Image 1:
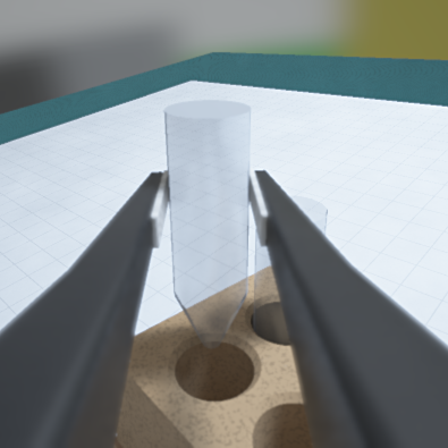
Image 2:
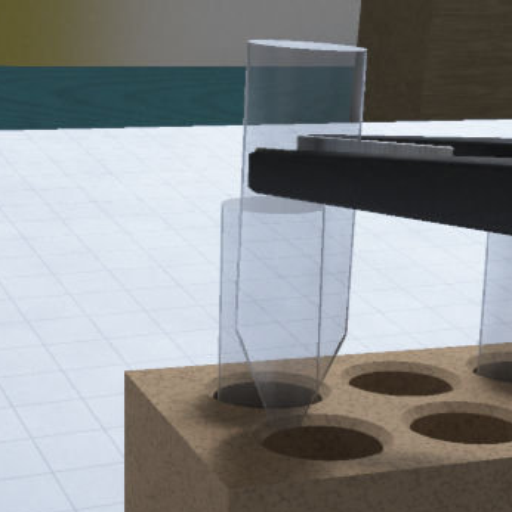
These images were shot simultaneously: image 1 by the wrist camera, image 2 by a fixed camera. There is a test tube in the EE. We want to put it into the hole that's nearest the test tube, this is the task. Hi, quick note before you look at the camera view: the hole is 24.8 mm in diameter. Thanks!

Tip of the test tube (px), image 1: [211, 342]
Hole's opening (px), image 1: [214, 363]
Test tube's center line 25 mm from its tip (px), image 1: [210, 276]
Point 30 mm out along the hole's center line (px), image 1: [213, 279]
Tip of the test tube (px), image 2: [285, 425]
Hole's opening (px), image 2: [323, 436]
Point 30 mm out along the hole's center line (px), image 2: [329, 294]
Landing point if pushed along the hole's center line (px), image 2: [285, 432]
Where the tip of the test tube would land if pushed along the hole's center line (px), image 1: [211, 345]

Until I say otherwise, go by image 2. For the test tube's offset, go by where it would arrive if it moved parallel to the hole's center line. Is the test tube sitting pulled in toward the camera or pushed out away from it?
Pushed out away from the camera, 1.7 mm.

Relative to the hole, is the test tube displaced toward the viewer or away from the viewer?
Away from the viewer

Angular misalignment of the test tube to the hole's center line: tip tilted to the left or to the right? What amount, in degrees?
1 deg left

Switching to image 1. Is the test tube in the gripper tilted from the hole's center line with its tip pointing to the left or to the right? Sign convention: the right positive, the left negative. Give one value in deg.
0
